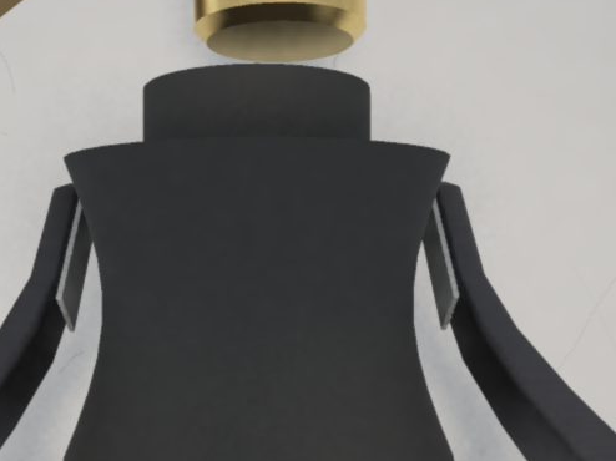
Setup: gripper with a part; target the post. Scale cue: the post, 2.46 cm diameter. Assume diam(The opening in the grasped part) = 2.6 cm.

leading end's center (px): (256, 90)
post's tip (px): (279, 43)
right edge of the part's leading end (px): (369, 89)
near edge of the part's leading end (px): (254, 62)
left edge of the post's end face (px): (206, 44)
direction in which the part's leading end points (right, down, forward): [-0.01, -1.00, 0.03]
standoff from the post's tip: 5.9 mm
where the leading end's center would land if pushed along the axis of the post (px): (256, 51)
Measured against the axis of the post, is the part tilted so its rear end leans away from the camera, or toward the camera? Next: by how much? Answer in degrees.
0°
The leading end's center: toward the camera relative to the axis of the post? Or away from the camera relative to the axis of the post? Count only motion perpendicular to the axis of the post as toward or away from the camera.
away
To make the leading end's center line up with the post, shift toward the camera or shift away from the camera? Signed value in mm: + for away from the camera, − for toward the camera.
-4.0
